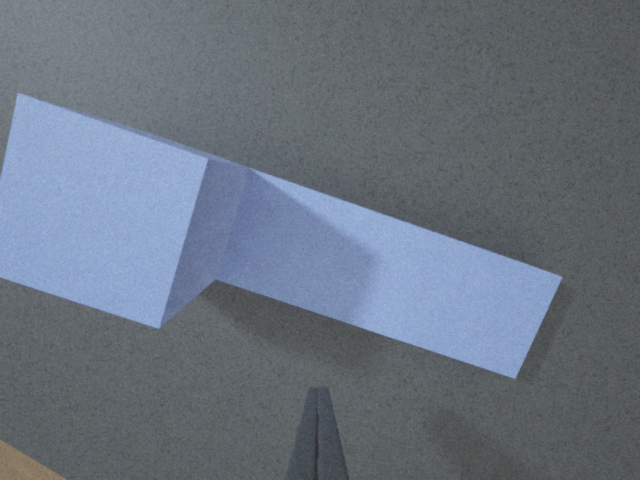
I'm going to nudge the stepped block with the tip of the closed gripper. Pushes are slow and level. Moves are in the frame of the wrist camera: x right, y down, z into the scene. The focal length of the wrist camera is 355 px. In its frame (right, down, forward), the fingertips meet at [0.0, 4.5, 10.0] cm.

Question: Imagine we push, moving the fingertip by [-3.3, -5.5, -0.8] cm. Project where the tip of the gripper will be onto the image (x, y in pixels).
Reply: [189, 200]

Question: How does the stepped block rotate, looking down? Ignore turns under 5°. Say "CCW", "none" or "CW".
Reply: none
